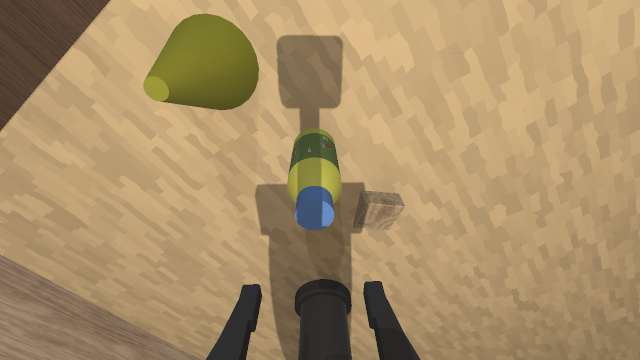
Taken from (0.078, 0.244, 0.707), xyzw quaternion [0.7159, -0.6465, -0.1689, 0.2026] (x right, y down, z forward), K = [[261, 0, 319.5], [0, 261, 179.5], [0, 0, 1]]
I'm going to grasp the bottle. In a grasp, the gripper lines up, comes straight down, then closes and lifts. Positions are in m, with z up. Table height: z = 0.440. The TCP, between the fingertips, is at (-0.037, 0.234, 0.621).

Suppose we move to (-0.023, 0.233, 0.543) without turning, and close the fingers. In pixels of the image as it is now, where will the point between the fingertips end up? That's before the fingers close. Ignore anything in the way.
(315, 185)

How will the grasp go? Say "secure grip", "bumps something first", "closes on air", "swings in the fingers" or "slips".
slips

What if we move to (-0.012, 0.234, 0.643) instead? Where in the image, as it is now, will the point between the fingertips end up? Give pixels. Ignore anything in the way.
(318, 297)

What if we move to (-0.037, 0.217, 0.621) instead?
(345, 290)
